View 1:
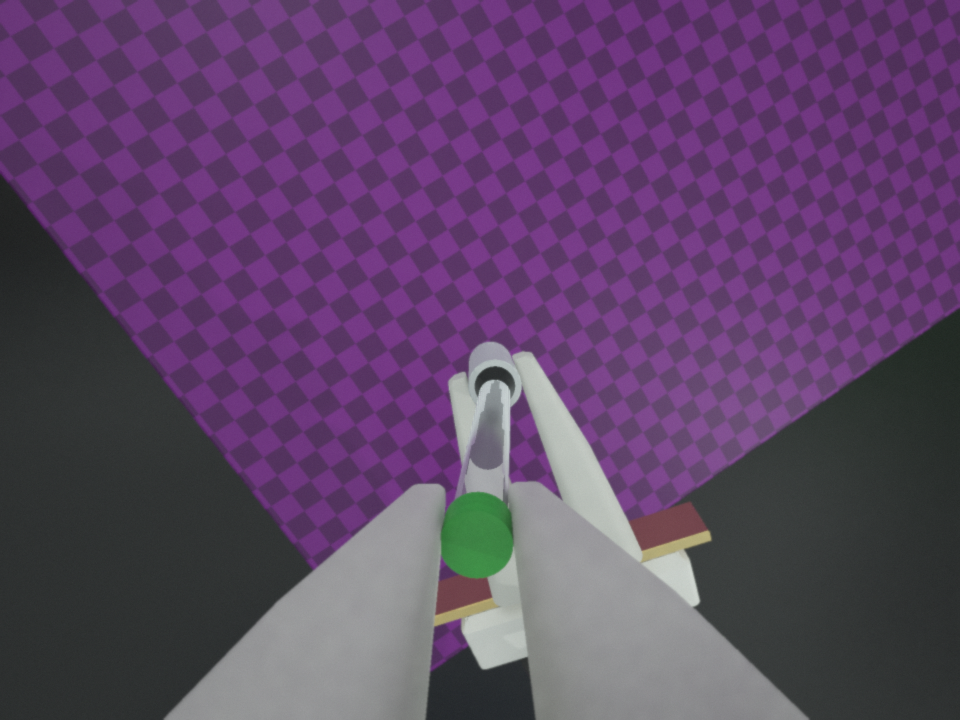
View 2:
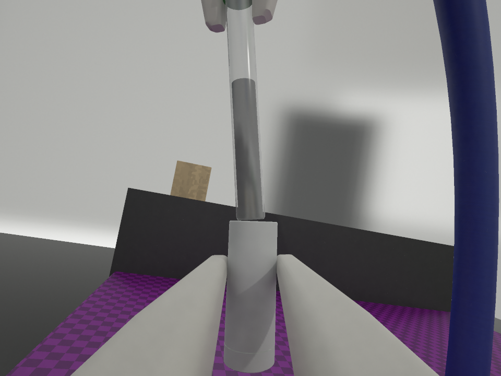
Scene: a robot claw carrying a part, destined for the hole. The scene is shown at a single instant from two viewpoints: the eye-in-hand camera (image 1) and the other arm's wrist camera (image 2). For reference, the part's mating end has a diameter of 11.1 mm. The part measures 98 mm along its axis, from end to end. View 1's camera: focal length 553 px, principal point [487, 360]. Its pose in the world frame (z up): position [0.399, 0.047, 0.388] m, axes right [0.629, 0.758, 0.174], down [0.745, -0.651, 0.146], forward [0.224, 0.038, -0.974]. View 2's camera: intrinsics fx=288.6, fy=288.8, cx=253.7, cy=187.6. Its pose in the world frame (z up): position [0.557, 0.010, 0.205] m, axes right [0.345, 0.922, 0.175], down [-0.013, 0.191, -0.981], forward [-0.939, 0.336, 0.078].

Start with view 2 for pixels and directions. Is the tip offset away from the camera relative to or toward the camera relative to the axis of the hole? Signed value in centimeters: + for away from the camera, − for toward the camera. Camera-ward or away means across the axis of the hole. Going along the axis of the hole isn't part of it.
-0.26
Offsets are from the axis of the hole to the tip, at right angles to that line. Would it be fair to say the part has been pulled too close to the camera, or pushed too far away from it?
pulled
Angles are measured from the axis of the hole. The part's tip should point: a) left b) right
a
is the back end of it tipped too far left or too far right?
left
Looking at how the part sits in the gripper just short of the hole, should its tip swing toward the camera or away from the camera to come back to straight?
Its tip should swing 2° toward the camera.
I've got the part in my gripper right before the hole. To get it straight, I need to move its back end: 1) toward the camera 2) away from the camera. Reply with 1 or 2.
2
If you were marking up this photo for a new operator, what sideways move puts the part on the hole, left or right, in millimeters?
Right, 1.0 mm
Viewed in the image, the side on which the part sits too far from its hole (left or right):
Left
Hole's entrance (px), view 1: [494, 386]
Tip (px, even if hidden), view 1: [494, 394]
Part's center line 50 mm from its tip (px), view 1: [488, 446]
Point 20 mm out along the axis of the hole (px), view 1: [497, 399]
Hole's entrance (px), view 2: [253, 221]
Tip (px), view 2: [250, 219]
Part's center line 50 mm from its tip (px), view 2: [243, 93]
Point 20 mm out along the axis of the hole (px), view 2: [255, 170]
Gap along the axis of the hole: 0.06 cm
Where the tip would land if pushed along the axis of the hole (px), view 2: [250, 221]
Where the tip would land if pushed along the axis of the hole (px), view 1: [494, 394]
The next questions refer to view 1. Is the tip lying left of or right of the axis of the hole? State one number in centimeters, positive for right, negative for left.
-0.01
